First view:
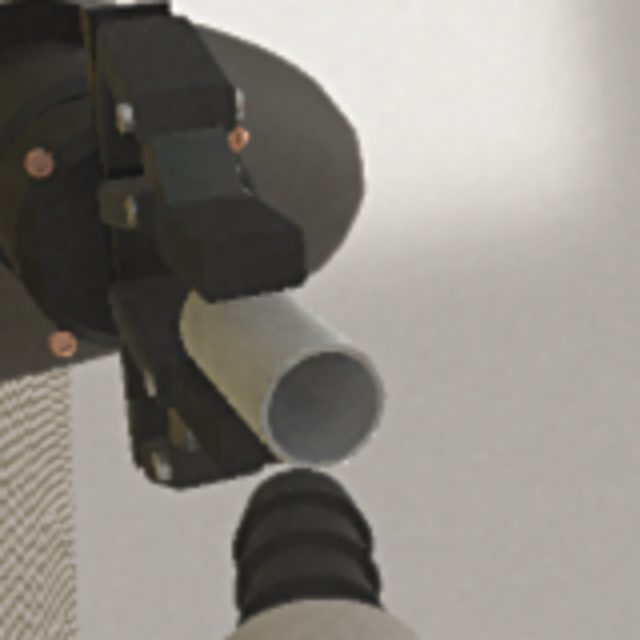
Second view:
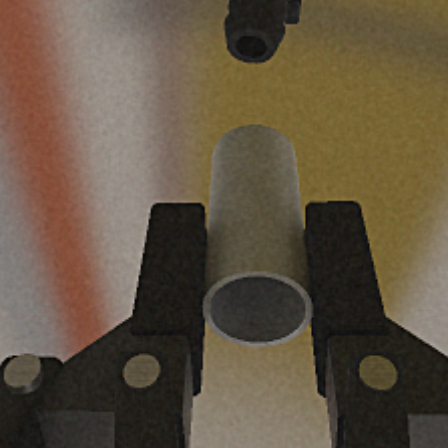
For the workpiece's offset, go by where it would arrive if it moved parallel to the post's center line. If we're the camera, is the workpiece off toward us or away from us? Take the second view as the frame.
away from us
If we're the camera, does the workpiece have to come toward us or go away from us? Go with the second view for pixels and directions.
toward us
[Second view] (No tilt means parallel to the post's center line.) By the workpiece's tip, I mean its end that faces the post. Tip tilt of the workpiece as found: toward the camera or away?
As found, the tip is tilted 18° away from the camera.
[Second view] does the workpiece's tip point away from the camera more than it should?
yes
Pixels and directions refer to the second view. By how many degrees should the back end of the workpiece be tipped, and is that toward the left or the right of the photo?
6°, toward the left.
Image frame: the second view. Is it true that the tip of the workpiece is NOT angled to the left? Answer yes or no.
no
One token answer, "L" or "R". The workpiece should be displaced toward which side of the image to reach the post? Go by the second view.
L
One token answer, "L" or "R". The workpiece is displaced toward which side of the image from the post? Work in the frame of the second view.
R
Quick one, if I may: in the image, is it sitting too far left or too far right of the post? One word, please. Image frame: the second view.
right
